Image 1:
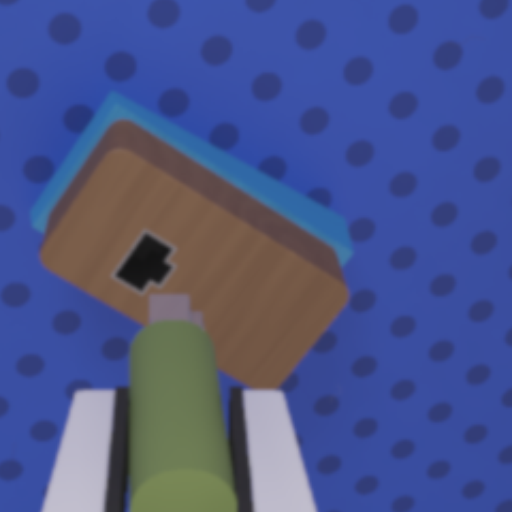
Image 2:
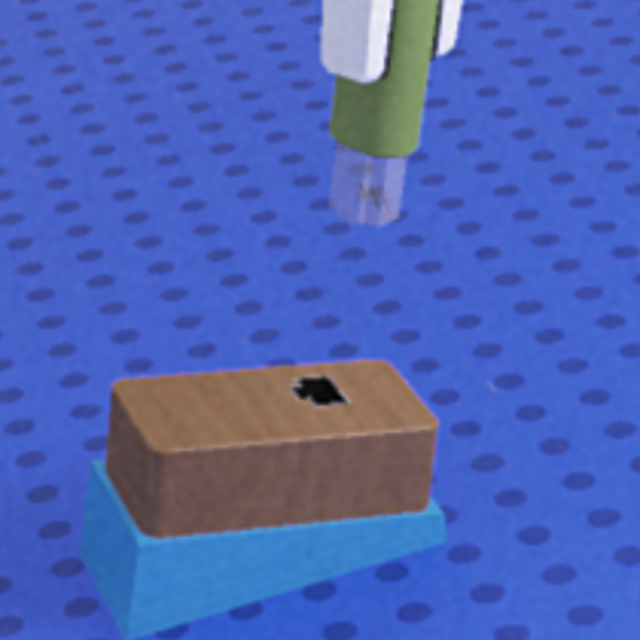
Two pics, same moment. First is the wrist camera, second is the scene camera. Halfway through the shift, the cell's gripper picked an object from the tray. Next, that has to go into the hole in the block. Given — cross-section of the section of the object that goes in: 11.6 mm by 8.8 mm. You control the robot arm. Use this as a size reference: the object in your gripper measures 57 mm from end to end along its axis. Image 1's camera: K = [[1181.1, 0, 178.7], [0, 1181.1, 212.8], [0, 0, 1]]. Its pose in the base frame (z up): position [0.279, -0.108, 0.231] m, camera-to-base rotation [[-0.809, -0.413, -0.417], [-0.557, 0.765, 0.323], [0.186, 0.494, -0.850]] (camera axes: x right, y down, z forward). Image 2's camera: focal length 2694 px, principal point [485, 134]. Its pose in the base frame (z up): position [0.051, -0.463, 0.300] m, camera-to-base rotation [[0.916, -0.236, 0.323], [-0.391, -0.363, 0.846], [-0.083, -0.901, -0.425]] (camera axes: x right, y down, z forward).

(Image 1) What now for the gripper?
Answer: Tilt the object's rear end 3° away from the camera, pivoting on its tip. Turn it 34° clockwise, as seen from its rear end. Shift the object 0.0049 m left and 0.0087 m away from the camera. Then guide it straight in.
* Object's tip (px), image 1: [169, 325]
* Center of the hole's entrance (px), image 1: [143, 262]
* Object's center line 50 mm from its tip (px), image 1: [181, 497]
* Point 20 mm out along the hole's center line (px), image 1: [141, 308]
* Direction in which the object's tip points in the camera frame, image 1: [-0.04, -0.35, 0.94]
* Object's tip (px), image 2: [363, 213]
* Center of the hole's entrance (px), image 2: [321, 391]
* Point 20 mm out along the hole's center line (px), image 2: [331, 299]
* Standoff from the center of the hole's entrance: 0.0424 m
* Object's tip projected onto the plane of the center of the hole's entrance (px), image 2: [341, 413]
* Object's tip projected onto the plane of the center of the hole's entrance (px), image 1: [169, 223]

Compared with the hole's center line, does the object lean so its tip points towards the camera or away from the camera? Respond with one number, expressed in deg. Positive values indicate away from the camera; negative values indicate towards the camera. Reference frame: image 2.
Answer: +3

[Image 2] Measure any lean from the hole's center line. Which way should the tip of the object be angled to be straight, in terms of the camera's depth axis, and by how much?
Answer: Toward the camera, 3°
